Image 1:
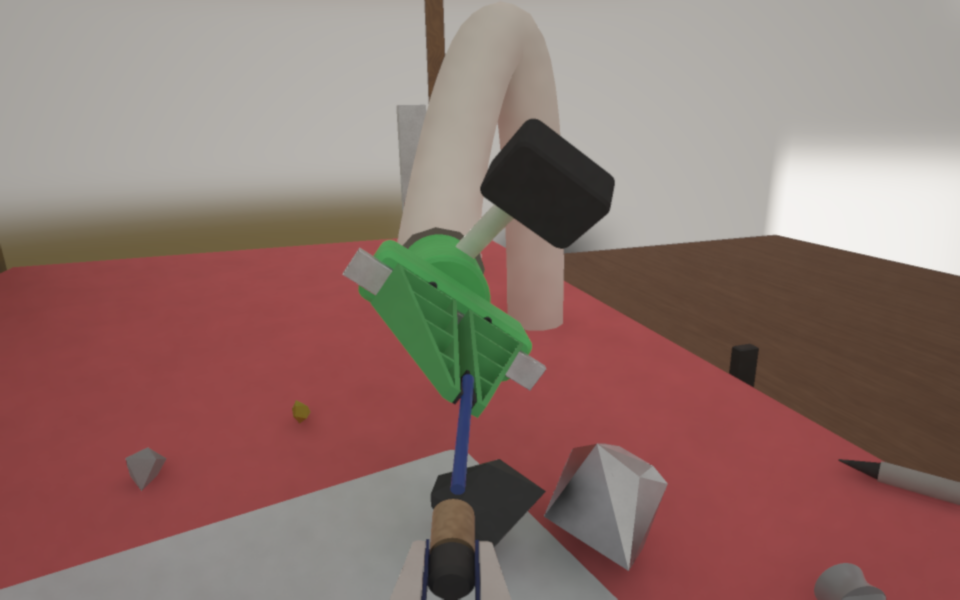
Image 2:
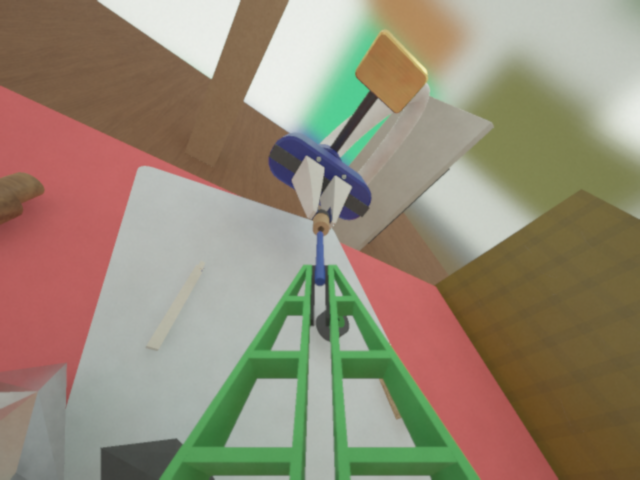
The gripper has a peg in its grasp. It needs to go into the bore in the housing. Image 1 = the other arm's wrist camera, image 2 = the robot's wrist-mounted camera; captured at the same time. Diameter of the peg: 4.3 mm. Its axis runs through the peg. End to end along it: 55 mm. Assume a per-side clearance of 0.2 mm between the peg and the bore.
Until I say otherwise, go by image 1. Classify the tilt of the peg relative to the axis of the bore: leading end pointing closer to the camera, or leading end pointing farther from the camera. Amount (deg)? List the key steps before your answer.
Leading end at [457, 489]
50 mm back along its center line: [467, 386]
If it were straight, that would be at [459, 398]
The difference has a component of 11.7 px closer to the camera
At about 2.3 px/mm, that's 11.7 / 2.3 = 5.1 mm
Its back end leans asin(5.1 / 50) = 6° that way, so its leading end points farther from the camera
Answer: farther, 6°

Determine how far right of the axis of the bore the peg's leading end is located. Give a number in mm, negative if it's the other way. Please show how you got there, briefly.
Leading end at [457, 489], bore at [453, 515]
Gap along the axis ≈ 10.1 mm
Pushed straight in, it lands at [457, 514]
Its miss has a component of 3.9 px right
Scale that way ≈ 3.56 px/mm
Offset = 3.9 / 3.56 = 1.1 mm
Answer: 1.1
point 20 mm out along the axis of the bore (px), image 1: [454, 469]
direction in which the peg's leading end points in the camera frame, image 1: [-0.04, 0.48, -0.88]
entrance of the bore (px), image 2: [320, 229]
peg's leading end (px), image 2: [319, 234]
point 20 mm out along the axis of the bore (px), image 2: [320, 243]
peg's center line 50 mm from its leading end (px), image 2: [319, 275]
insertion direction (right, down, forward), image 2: [0.01, -0.48, 0.87]
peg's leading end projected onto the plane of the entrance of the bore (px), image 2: [320, 227]

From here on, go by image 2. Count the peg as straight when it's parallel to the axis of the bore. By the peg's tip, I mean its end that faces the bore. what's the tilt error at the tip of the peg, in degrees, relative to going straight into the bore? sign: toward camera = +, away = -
-7°

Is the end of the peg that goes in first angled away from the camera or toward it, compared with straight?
away

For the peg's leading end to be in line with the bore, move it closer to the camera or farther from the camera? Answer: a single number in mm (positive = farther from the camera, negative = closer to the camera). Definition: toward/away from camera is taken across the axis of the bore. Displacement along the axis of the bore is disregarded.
1.1
